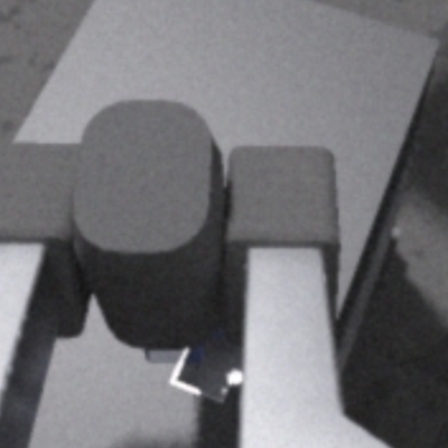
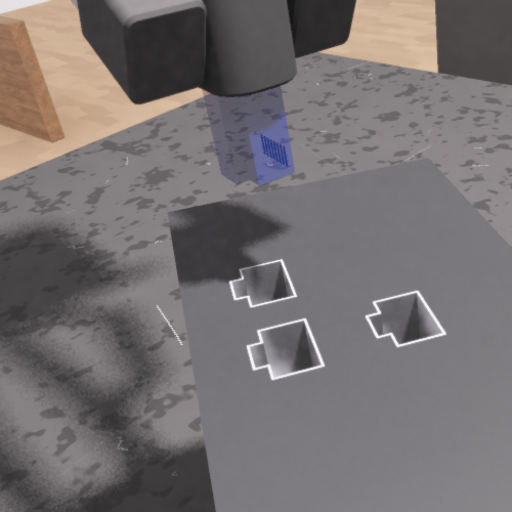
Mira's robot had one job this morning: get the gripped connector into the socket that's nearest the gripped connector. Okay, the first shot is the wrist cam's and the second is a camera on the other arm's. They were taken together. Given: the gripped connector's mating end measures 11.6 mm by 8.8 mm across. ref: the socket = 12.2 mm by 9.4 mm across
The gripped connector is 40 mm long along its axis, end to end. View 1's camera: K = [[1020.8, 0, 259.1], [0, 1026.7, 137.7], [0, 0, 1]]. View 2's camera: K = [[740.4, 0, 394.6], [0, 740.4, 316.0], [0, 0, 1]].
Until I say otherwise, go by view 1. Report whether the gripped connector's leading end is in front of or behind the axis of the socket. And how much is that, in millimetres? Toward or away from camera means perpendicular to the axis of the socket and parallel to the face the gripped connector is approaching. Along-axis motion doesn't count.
1.1 mm in front
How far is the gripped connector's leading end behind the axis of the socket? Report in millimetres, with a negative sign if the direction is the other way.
-1.1
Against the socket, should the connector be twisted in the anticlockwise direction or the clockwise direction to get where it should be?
clockwise
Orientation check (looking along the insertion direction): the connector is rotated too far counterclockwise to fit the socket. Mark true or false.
True
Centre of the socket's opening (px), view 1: x=214, y=350
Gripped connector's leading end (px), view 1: x=177, y=318
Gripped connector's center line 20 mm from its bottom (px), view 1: x=163, y=258
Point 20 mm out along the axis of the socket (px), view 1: x=207, y=302
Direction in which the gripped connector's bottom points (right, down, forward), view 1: [0.01, 0.48, 0.88]
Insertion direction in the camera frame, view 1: [0.01, 0.48, 0.88]
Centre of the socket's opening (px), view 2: x=267, y=282
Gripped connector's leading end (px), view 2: x=259, y=169
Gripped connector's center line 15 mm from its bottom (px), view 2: x=240, y=77
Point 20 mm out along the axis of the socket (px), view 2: x=244, y=177
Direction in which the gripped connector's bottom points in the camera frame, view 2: [0.07, 0.81, 0.59]
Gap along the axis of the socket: 19.4 mm
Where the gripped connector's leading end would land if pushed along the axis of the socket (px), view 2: x=279, y=270
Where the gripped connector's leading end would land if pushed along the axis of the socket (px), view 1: x=188, y=363
